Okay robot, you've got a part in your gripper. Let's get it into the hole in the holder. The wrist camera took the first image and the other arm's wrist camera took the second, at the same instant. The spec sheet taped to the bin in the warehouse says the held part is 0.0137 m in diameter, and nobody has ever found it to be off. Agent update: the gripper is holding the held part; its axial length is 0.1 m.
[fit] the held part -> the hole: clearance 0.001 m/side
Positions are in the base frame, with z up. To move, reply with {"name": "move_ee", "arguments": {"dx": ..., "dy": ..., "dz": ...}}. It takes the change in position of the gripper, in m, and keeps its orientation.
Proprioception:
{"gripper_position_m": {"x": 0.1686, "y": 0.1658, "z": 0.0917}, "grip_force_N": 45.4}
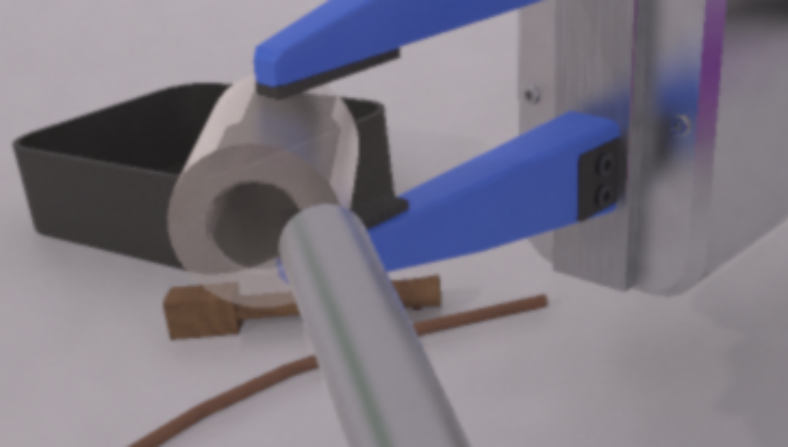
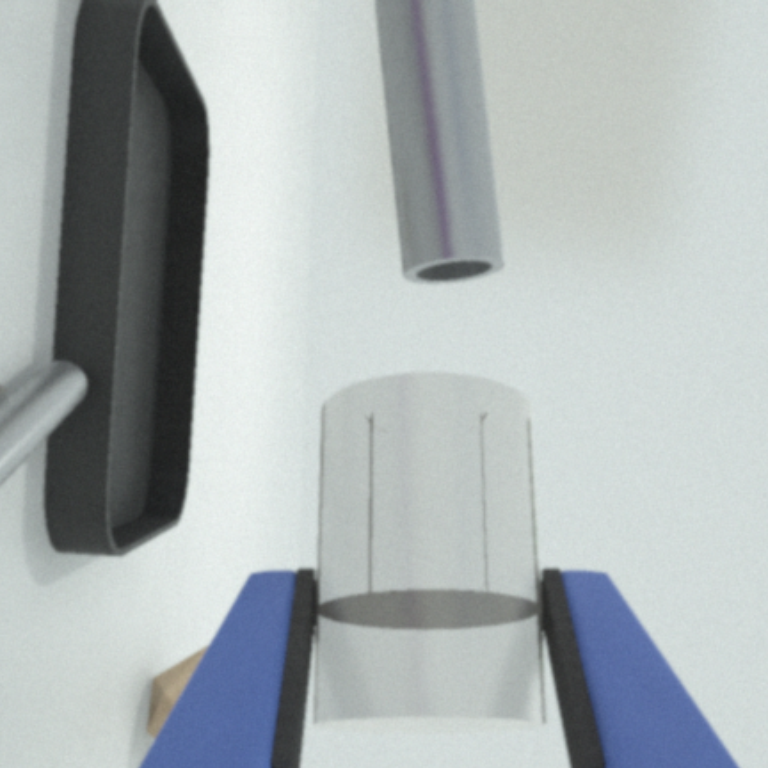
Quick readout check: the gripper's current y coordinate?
0.1658

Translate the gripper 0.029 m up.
{"name": "move_ee", "arguments": {"dx": 0.0000, "dy": 0.0000, "dz": 0.0290}}

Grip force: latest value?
45.4 N
